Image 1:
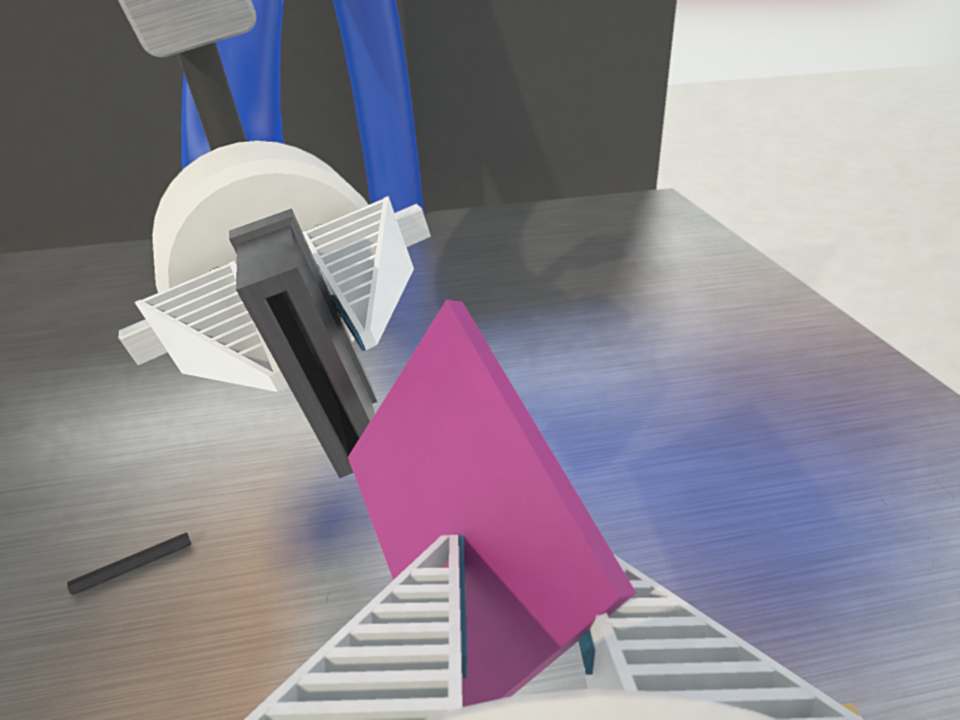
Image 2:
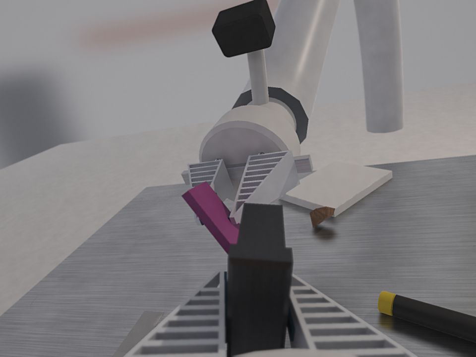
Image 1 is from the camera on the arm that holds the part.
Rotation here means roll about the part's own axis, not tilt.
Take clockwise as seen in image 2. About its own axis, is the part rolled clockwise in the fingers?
No
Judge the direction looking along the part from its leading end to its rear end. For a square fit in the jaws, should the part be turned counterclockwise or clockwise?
Clockwise
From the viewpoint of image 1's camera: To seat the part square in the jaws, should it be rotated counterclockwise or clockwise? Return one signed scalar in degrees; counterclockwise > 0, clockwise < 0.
31
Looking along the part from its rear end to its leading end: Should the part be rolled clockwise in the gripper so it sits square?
No
